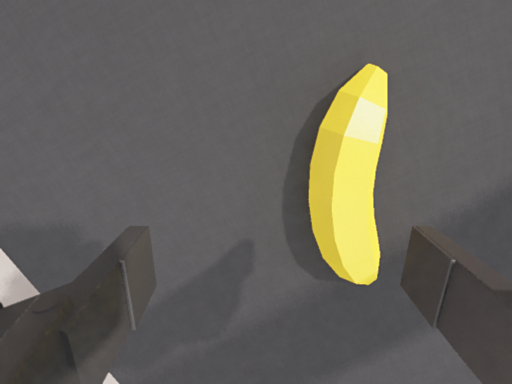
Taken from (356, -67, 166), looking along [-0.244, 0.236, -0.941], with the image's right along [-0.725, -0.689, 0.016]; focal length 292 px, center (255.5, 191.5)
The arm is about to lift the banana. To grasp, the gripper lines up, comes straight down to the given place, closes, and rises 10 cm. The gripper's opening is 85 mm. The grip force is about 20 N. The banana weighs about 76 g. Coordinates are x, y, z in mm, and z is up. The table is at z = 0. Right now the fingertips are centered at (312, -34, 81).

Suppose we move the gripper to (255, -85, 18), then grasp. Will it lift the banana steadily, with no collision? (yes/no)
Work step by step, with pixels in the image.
Open fingertips: (330, 196) and (484, 197)
Their height above the table: 18 mm
Way in: a finger hits the banana at (334, 207).
Answer: no
